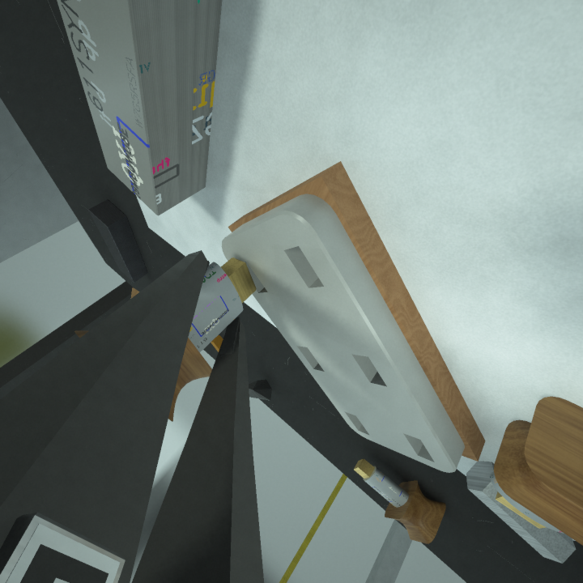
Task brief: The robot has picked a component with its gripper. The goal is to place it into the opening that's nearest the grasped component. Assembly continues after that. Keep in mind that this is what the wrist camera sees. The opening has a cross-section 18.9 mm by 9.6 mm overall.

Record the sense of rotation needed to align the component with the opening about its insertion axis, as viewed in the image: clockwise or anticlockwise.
anticlockwise
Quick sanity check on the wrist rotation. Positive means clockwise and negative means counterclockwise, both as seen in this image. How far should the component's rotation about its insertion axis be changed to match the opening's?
-28.7°
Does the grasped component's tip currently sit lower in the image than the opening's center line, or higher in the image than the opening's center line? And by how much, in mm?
4.0 mm higher
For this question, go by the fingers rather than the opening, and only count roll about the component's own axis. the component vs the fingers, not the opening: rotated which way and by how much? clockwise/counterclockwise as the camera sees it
clockwise, 11.2°
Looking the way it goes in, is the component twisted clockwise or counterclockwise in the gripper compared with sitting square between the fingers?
It's twisted clockwise in the gripper.
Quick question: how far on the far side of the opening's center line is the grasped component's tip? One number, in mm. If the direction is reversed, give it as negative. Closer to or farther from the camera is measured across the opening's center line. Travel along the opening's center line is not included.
0.7
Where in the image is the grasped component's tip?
[245, 273]
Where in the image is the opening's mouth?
[252, 277]
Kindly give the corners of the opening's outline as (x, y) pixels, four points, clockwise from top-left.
[237, 263], [245, 261], [267, 292], [258, 293]
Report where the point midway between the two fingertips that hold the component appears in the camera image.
[219, 292]
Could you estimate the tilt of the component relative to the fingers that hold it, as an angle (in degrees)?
43.4
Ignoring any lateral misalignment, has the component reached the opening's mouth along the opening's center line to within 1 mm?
Yes
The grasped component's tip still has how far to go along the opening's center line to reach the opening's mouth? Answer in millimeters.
1.0 mm
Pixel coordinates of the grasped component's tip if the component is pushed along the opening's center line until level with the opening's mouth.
[246, 272]
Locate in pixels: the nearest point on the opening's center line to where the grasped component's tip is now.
[251, 279]
